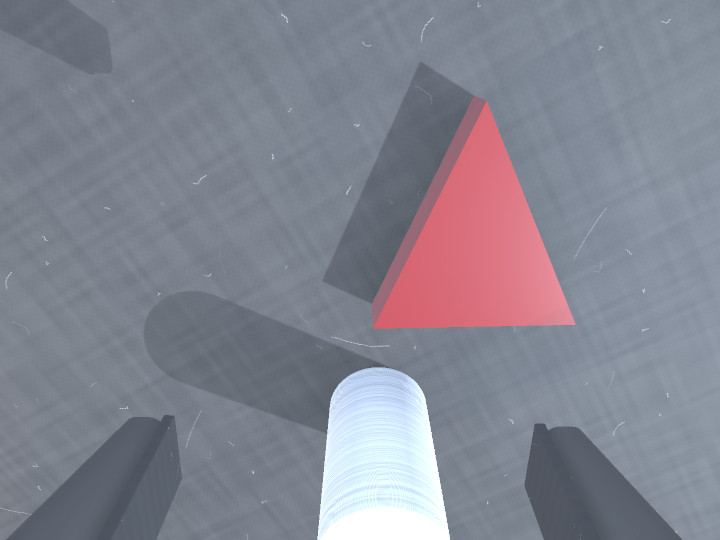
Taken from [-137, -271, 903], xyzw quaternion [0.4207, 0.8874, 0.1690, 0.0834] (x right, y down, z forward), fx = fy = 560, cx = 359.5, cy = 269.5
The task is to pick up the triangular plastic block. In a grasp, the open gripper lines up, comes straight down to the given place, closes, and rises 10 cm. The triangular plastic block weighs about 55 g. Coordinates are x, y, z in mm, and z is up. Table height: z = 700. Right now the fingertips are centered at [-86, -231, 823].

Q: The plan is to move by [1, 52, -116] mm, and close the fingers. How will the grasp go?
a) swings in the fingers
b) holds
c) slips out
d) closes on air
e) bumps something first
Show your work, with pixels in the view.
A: Open fingertips: [382, 319] and [538, 323]
Their height above the table: 7 mm
Way in: a finger hits the triangular plastic block at [379, 321].
Answer: e

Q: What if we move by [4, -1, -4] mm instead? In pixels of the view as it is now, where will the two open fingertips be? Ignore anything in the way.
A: [171, 443] and [504, 450]

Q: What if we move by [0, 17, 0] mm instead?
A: [256, 493] and [592, 501]

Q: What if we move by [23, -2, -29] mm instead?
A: [158, 420] and [419, 426]

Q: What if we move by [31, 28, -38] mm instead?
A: [249, 480] and [479, 485]

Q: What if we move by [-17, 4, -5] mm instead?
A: [260, 376] and [608, 384]

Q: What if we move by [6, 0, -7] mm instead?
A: [174, 440] and [496, 447]

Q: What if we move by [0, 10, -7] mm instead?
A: [236, 451] and [557, 458]
